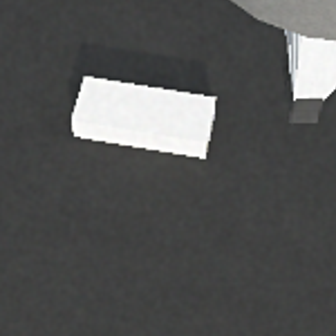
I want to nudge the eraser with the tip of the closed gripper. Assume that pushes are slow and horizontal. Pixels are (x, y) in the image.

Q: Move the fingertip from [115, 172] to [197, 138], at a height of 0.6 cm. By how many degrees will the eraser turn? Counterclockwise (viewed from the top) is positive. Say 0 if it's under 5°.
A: 24
